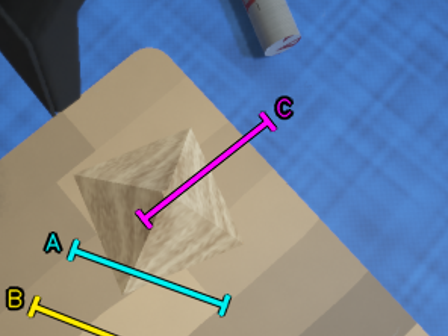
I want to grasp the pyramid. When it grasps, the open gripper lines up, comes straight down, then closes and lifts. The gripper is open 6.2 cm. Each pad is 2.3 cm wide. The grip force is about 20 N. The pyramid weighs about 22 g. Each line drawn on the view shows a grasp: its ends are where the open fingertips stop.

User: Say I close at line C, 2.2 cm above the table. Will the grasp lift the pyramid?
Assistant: No.
